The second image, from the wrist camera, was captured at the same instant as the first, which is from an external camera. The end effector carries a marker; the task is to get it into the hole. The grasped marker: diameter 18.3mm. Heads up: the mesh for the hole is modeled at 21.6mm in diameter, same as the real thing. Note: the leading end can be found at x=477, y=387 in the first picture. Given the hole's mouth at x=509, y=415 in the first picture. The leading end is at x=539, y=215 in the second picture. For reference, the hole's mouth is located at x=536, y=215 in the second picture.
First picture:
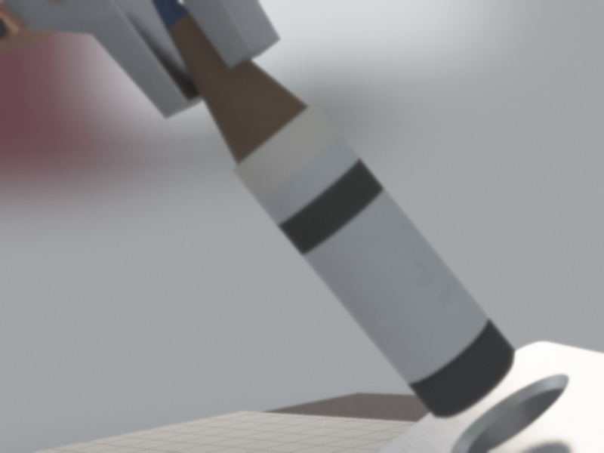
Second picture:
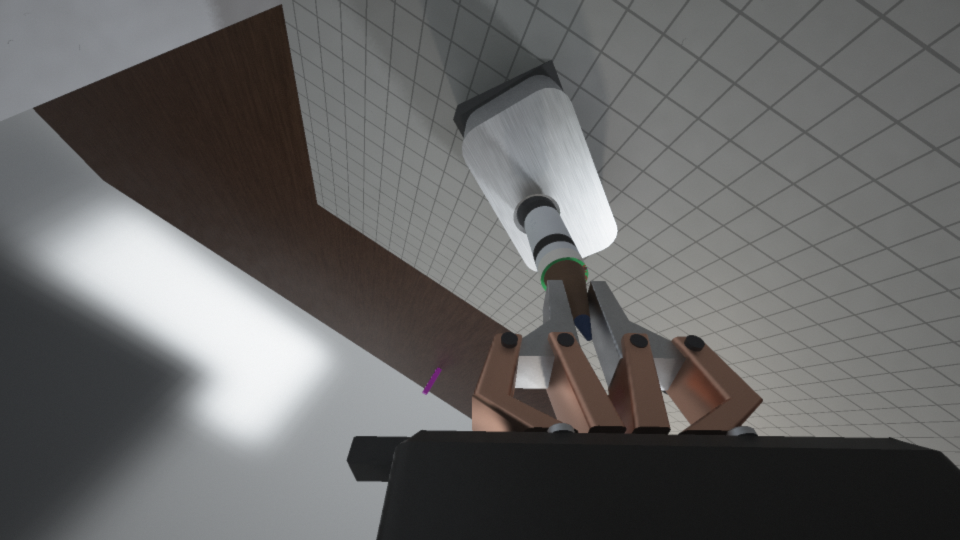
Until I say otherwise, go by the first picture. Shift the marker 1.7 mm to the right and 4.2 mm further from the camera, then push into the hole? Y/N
No. Swing the marker's tail end 3.5° to the right and 2.6° further from the camera, pivoting on its leading end. Then make that move, and slide it straight in.
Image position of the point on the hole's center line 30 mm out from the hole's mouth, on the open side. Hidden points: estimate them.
x=411, y=279
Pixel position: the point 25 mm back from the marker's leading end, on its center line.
x=387, y=276
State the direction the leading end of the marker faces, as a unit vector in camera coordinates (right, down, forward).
[0.63, 0.77, 0.08]
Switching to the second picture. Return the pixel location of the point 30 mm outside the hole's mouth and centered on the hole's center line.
x=543, y=245
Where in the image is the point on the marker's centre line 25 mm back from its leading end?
x=548, y=238
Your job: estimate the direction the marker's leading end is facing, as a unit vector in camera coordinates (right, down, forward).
[-0.03, -0.56, 0.83]
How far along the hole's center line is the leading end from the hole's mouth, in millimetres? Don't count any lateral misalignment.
8.5 mm
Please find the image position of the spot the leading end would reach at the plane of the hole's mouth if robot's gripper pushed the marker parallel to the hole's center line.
x=537, y=208
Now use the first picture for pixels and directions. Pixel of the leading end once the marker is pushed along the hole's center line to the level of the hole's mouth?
x=505, y=426
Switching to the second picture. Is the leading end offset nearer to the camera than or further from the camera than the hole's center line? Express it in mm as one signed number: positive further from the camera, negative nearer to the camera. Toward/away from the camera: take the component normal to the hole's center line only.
-4.3
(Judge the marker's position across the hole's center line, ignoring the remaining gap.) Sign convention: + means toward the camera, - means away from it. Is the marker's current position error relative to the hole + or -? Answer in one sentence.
The error is +.
